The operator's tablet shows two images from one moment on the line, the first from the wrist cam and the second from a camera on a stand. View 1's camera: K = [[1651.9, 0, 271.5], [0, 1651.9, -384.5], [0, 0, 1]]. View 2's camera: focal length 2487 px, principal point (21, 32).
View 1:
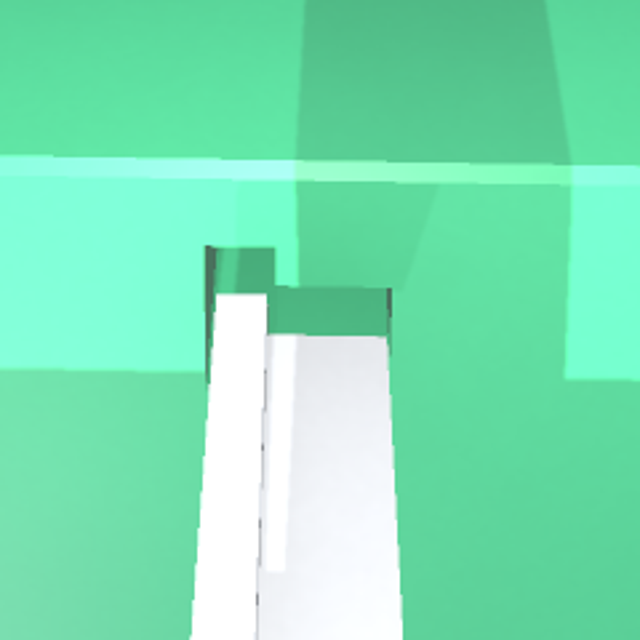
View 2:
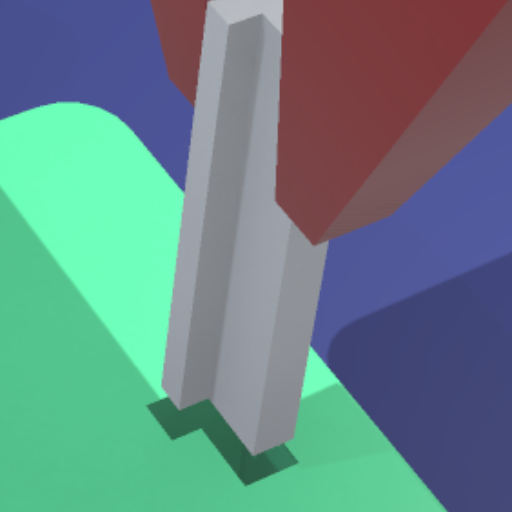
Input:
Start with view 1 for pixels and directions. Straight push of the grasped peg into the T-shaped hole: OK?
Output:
Yes. It's lined up and straight, so push it straight in.
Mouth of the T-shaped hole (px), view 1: (297, 321)
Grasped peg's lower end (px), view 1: (301, 361)
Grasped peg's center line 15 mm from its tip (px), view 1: (299, 613)
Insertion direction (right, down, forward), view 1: [0.02, -0.36, 0.93]
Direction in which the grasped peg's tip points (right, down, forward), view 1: [0.02, -0.36, 0.93]
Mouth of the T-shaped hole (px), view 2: (236, 427)
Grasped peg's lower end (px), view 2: (241, 406)
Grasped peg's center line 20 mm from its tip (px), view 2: (268, 230)
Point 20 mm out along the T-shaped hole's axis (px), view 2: (261, 256)
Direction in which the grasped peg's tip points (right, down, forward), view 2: [-0.04, 0.75, 0.66]
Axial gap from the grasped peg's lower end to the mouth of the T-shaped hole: 3 mm
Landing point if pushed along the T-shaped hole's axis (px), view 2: (237, 430)
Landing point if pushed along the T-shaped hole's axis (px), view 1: (302, 321)
